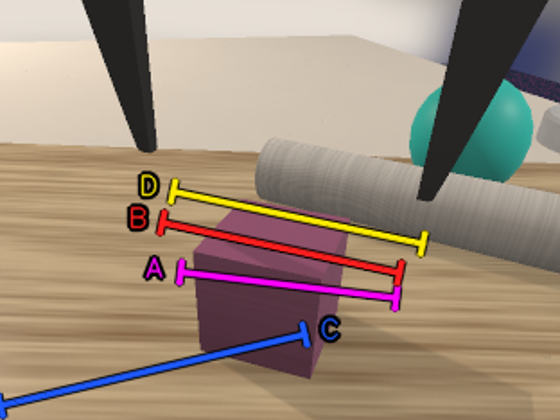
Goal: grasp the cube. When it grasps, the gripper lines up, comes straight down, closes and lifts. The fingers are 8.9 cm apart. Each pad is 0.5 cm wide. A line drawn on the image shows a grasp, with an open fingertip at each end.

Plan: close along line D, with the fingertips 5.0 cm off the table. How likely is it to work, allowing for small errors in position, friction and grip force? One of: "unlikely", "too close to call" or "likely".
unlikely
